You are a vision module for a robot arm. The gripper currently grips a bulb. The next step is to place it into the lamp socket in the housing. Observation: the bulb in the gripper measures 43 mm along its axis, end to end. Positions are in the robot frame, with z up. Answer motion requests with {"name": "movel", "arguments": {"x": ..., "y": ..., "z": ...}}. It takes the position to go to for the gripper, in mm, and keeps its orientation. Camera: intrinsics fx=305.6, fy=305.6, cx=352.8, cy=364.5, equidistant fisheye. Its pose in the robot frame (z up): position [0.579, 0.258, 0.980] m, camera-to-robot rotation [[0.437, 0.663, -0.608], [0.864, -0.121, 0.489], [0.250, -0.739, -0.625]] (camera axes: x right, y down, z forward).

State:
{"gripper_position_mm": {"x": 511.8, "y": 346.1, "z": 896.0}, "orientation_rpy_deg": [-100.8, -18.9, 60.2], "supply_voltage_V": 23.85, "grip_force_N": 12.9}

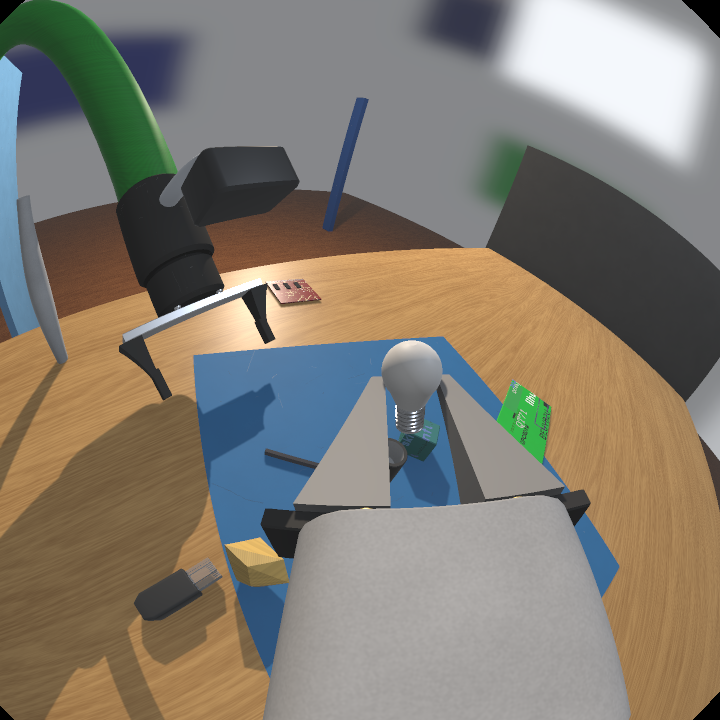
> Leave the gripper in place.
{"name": "movel", "arguments": {"x": 511.8, "y": 346.1, "z": 896.0}}
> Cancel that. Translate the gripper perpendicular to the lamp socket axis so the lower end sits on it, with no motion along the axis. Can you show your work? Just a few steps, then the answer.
Now at {"x": 511.8, "y": 346.1, "z": 896.0}
Move by {"x": -0.5, "y": -0.6, "z": 0.0}
x: 511.8 - 0.5 = 511.3
y: 346.1 - 0.6 = 345.5
z: 896.0 + 0.0 = 896.0
Answer: {"name": "movel", "arguments": {"x": 511.3, "y": 345.5, "z": 896.0}}
